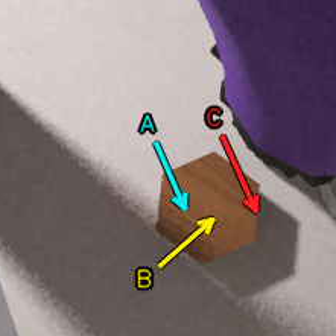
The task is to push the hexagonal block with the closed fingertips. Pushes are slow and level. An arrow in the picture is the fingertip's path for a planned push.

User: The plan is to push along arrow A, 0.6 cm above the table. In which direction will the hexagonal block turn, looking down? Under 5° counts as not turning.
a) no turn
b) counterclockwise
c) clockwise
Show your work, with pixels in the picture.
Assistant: The push goes from [156, 143] to [184, 207].
In the picture, it goes mostly down.
The center of mass is at [207, 208].
The push's line passes left of the center of mass.
Pushing down, left of the center of mass, turns it counterclockwise.
Answer: b
